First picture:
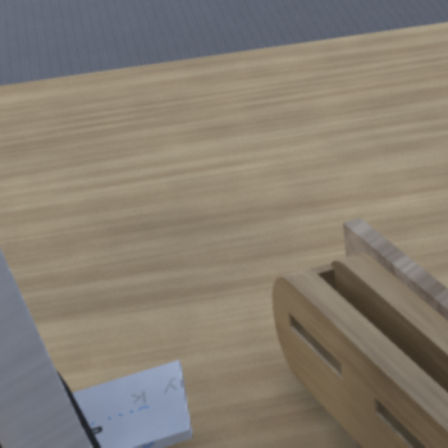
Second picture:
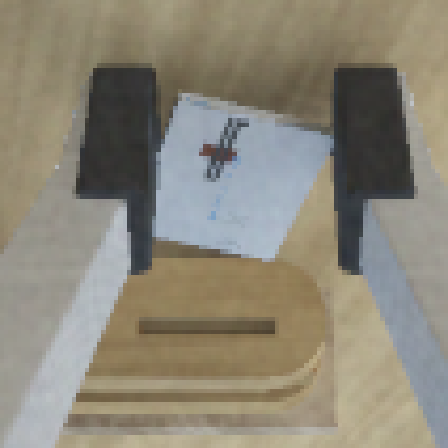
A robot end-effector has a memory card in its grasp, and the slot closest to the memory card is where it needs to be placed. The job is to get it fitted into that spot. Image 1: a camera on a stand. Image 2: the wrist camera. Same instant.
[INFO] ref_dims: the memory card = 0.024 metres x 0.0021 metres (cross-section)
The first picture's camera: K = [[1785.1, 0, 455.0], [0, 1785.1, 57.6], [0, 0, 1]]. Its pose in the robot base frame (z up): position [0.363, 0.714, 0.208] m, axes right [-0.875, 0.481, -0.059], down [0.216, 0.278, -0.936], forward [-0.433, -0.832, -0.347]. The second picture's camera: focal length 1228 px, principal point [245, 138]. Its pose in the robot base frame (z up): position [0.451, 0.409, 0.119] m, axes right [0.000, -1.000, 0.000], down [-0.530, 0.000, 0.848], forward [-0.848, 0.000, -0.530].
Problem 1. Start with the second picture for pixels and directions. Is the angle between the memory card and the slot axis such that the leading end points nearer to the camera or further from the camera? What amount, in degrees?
nearer, 9 deg
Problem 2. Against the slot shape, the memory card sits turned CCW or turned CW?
CW
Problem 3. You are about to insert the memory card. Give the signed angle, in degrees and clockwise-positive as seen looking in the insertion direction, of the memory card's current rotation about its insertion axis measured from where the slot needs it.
+3°
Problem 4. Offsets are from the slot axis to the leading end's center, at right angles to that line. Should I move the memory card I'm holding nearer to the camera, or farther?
I should move it nearer.
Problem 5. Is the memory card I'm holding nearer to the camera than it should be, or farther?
It's farther than it should be.
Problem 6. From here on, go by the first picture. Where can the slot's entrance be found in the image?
[314, 344]
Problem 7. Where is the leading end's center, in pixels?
[186, 397]
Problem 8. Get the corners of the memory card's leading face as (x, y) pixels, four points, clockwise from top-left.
[179, 359], [182, 368], [193, 438], [190, 429]
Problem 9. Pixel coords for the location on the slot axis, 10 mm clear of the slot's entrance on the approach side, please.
[269, 359]
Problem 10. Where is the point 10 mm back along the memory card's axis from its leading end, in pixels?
[136, 413]
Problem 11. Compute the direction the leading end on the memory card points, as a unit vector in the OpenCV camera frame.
[0.95, -0.28, 0.11]
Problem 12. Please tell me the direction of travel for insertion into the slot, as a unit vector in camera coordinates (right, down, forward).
[0.87, -0.22, 0.43]
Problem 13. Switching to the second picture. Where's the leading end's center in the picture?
[201, 242]
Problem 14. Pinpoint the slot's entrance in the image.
[206, 325]
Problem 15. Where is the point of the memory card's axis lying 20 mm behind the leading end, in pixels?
[236, 165]
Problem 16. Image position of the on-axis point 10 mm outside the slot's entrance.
[205, 302]
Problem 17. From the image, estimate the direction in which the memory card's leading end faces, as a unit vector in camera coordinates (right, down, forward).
[-0.29, 0.64, 0.71]
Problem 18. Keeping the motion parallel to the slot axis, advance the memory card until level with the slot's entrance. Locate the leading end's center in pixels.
[206, 312]
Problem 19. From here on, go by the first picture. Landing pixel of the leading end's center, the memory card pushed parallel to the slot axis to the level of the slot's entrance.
[316, 356]
